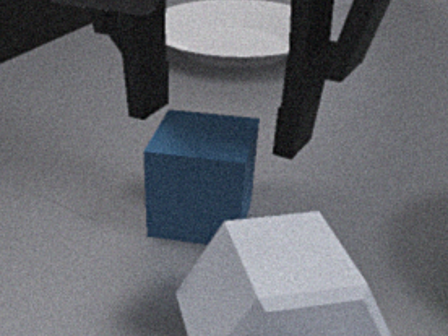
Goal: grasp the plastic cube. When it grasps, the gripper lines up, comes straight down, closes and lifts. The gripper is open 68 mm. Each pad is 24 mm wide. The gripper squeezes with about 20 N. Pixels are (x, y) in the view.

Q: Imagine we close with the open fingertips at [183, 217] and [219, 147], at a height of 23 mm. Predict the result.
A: It's held firmly, and lifts cleanly.
